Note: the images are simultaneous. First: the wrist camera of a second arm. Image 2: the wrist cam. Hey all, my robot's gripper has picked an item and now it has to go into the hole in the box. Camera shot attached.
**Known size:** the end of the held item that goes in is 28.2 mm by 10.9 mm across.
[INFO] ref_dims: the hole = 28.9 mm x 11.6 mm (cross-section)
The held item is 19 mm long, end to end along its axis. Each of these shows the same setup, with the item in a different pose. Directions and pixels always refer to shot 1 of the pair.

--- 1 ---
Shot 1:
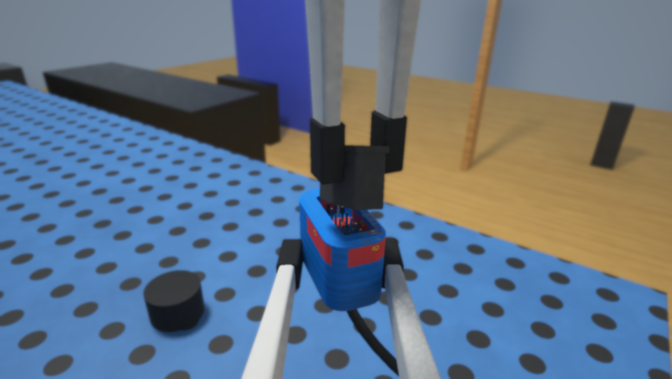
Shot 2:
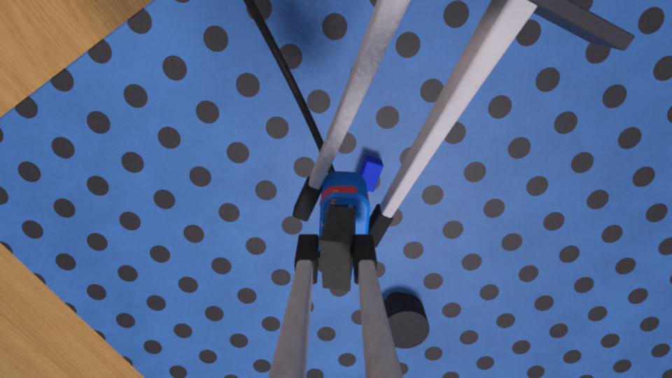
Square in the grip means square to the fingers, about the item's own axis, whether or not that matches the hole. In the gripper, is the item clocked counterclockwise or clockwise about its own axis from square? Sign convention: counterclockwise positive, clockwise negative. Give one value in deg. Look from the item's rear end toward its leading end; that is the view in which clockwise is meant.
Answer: 2

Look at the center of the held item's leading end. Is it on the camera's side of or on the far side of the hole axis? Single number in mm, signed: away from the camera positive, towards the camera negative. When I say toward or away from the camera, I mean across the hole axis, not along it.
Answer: -5

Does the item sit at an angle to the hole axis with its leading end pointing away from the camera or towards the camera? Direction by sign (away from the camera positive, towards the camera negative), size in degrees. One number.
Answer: -21

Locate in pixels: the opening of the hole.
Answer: [343, 212]

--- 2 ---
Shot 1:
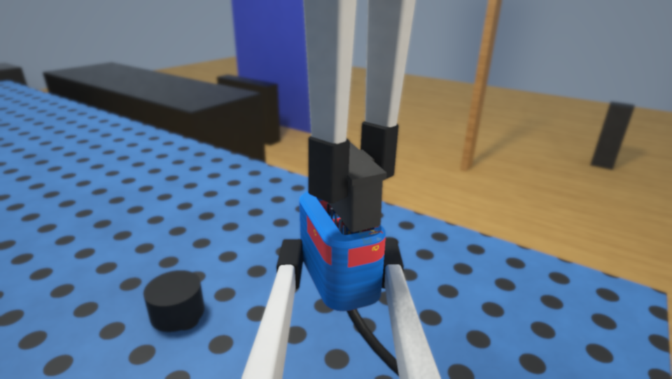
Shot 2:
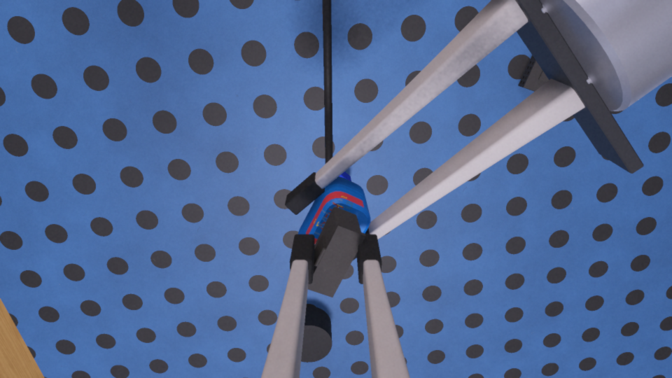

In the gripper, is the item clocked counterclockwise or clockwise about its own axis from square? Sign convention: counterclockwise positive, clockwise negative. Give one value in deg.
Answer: -25

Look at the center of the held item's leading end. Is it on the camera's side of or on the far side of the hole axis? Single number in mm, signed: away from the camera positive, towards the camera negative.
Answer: -2

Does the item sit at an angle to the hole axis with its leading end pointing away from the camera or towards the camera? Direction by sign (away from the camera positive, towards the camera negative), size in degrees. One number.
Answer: 3

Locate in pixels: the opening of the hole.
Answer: [343, 212]

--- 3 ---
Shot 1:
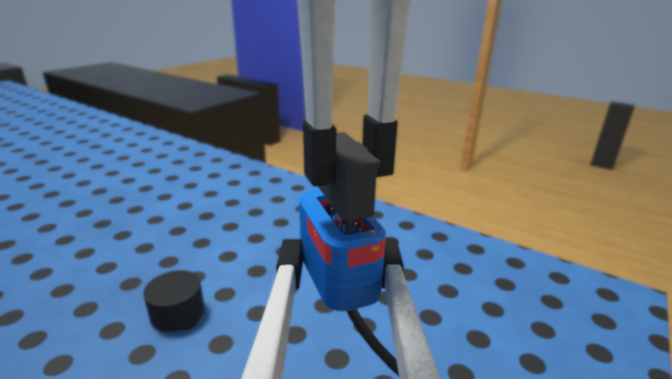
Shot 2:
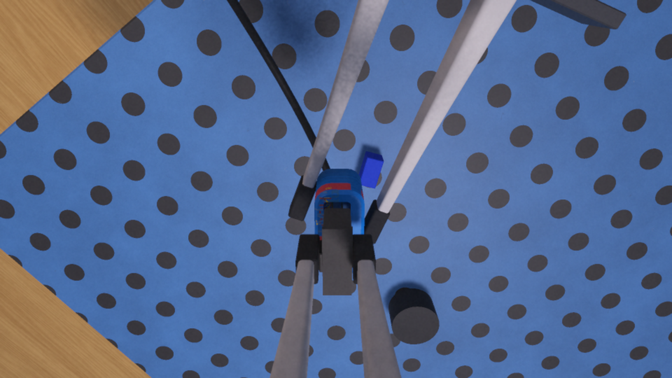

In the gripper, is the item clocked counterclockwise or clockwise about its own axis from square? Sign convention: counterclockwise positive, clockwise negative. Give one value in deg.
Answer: 0

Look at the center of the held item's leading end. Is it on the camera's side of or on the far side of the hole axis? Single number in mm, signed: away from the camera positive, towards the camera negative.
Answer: 0

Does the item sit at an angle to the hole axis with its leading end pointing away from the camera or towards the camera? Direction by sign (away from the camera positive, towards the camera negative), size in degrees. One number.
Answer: 0

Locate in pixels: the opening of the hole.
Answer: [343, 212]
